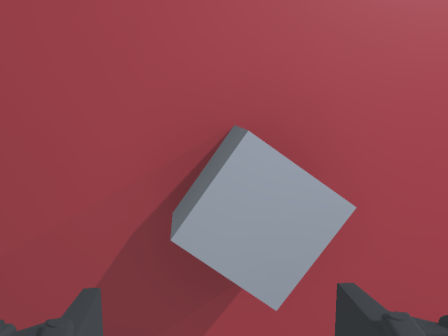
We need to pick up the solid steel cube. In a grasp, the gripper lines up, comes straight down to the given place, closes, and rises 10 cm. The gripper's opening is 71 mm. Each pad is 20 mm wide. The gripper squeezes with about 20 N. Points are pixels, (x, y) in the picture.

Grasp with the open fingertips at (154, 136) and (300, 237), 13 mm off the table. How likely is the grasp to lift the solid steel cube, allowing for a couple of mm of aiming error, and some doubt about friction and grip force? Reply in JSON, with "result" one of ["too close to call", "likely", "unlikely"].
{"result": "too close to call"}
